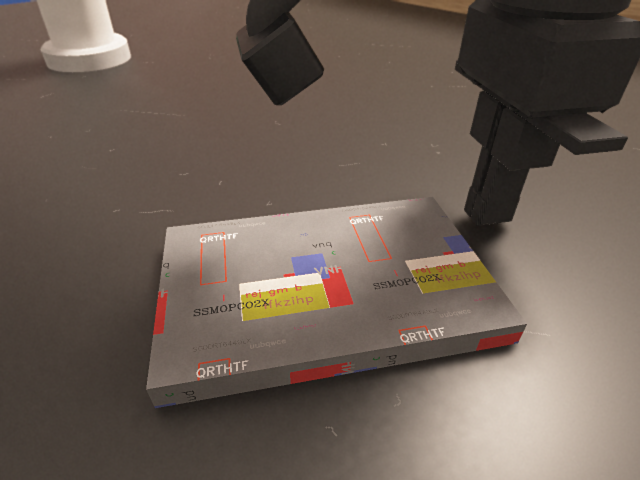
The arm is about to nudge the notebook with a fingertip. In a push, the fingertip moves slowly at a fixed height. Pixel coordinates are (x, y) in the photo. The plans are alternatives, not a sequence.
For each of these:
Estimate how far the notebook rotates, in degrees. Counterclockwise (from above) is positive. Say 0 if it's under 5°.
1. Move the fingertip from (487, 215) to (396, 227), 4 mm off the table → 8
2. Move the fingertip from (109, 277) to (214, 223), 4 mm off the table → -19
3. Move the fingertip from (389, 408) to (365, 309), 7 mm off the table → 6
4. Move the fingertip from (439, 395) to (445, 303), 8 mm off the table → 18
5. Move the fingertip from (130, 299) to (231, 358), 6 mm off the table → 22
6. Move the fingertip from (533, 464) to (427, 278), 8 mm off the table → 22
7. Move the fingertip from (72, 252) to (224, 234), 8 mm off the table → -11
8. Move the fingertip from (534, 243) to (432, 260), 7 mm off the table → 0
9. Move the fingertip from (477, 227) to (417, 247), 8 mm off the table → 0
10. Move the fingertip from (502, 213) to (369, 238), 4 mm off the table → 10
